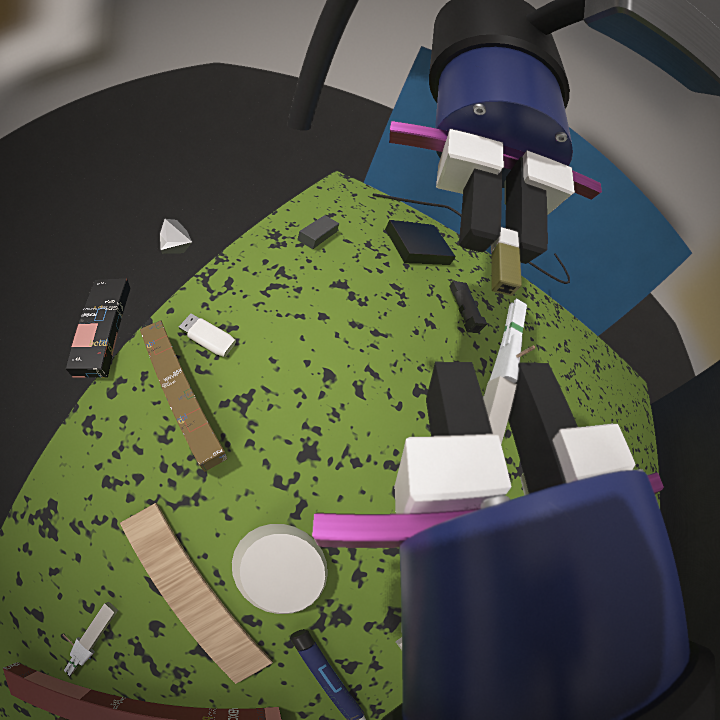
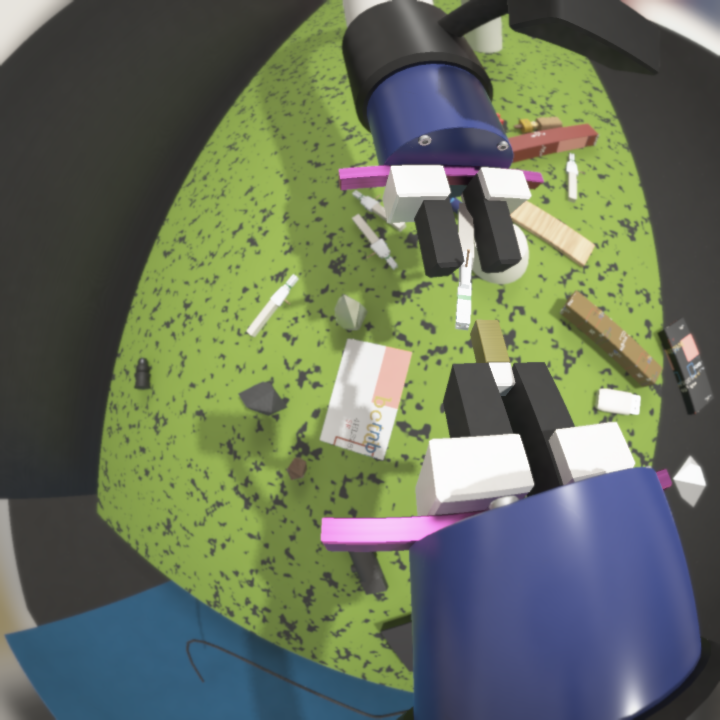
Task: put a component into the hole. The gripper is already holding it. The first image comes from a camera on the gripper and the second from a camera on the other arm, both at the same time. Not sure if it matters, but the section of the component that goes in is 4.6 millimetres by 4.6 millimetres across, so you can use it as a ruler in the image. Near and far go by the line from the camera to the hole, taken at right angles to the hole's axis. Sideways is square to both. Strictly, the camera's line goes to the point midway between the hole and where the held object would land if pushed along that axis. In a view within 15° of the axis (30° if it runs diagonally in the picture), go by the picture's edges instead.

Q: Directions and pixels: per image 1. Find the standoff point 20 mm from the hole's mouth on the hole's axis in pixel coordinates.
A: (506, 344)
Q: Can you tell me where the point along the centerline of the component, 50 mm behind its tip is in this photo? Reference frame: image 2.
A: (465, 232)
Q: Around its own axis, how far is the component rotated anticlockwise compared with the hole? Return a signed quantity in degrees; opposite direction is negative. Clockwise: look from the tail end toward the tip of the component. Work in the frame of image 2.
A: -7
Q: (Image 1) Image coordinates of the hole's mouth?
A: (506, 289)
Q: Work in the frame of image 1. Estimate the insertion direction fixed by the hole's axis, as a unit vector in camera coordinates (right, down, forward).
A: [0.17, -0.95, 0.24]
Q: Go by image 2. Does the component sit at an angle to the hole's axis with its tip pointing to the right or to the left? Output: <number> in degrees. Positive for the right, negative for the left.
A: -14
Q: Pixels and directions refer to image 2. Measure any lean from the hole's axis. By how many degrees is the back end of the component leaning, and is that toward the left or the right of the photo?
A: 14°, toward the right.
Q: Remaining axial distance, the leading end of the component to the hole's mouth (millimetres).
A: 2.8 mm
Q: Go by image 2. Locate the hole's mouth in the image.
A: (483, 326)
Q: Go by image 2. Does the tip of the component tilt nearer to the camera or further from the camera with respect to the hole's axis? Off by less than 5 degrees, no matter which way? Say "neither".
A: neither
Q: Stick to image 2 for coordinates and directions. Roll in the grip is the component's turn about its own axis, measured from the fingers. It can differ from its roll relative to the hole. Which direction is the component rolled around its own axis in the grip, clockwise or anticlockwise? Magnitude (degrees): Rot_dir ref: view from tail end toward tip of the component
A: clockwise, 9 degrees
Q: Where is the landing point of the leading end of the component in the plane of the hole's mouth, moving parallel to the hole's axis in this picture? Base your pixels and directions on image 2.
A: (463, 332)
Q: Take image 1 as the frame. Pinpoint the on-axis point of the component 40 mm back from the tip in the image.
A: (494, 410)
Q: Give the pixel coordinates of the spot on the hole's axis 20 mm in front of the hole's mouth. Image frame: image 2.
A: (471, 284)
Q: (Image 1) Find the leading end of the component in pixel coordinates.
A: (518, 304)
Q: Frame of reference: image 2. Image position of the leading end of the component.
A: (462, 326)
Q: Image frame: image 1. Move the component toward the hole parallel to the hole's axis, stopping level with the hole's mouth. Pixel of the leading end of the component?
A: (518, 297)
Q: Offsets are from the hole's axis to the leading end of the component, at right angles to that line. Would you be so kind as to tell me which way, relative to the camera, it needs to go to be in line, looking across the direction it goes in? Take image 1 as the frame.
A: Toward the camera
